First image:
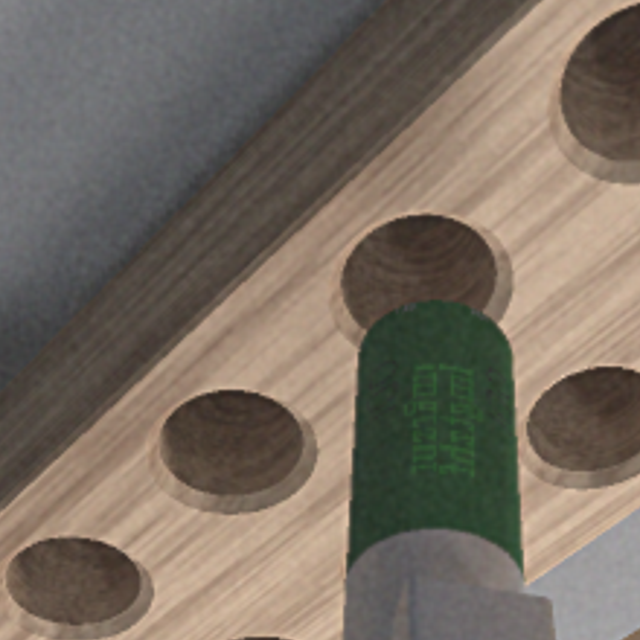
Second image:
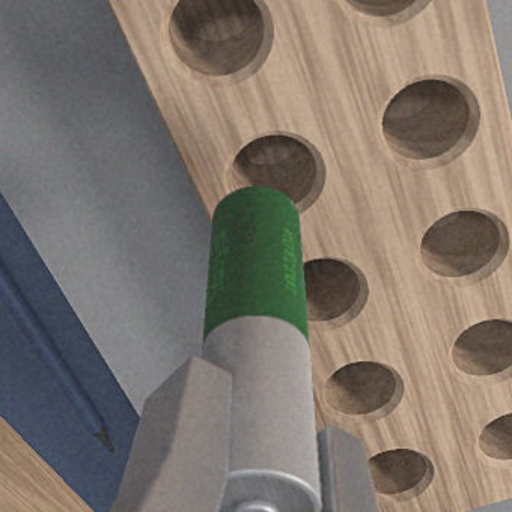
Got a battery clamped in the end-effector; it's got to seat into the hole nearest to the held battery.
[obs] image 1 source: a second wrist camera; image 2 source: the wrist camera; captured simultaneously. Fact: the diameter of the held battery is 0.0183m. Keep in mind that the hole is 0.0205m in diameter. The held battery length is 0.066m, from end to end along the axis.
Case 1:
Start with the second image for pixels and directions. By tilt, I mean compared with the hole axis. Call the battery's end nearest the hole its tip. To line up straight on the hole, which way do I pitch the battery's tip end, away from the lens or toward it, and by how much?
Away from the lens, 5.5°
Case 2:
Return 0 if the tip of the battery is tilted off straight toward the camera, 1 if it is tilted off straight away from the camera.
0
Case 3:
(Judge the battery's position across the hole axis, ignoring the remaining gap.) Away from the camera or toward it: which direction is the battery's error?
Toward the camera.
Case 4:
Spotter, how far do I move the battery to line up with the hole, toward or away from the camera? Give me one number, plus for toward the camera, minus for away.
-2.6 mm
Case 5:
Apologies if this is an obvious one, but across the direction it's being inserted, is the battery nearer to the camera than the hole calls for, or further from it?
nearer
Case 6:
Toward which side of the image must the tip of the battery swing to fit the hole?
Left
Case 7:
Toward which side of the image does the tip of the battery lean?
Right
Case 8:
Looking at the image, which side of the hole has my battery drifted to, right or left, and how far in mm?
Left, 5.6 mm
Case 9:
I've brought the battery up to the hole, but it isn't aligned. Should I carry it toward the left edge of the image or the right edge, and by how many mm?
The right edge, 5.6 mm
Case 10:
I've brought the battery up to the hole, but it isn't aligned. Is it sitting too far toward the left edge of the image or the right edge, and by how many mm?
The left edge, 5.6 mm
